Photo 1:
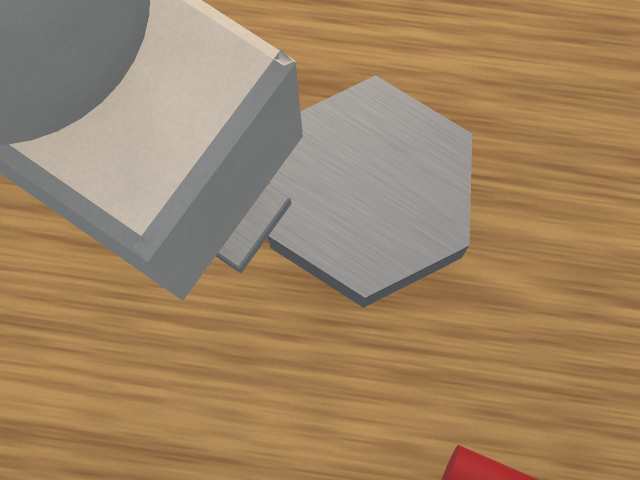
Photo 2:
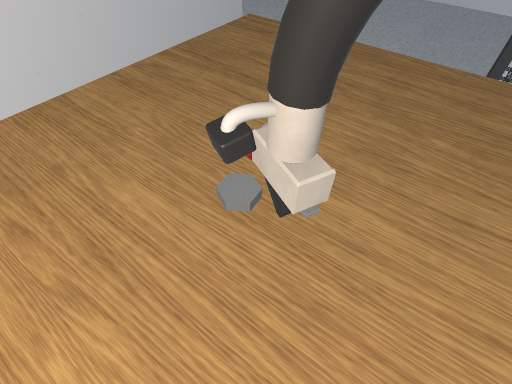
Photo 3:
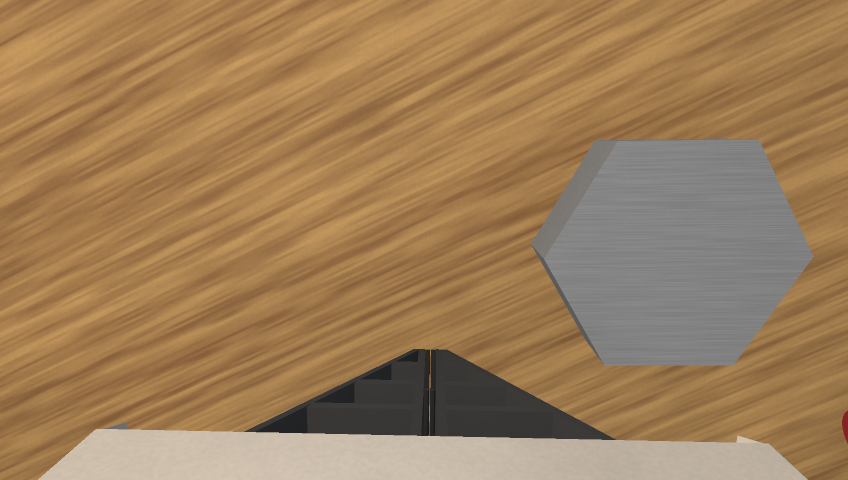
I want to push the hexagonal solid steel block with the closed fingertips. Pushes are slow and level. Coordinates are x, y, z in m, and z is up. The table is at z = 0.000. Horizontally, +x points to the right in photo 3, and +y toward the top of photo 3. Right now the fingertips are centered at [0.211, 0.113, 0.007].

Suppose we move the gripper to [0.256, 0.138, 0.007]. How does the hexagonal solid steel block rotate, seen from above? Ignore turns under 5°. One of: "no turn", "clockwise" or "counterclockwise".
no turn

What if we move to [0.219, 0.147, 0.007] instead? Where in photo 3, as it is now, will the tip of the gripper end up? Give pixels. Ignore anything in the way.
[461, 257]

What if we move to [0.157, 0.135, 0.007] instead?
[235, 297]

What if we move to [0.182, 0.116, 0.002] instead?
[330, 356]
